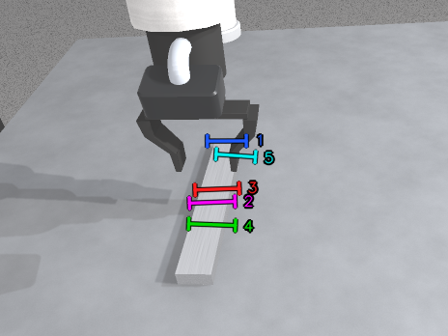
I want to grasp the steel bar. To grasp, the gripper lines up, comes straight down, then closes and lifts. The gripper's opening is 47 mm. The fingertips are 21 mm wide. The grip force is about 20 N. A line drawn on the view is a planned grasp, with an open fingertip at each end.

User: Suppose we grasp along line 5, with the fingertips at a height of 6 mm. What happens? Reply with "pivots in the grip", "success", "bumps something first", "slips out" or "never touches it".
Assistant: bumps something first
